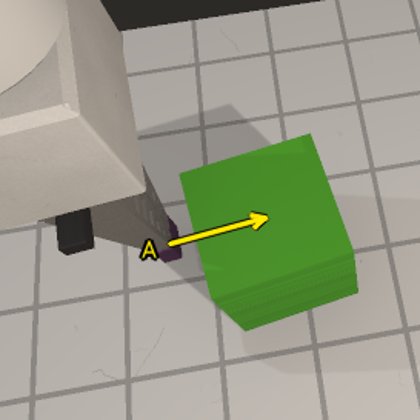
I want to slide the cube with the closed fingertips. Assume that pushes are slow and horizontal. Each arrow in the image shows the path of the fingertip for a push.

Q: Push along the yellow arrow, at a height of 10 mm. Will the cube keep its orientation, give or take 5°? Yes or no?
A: No
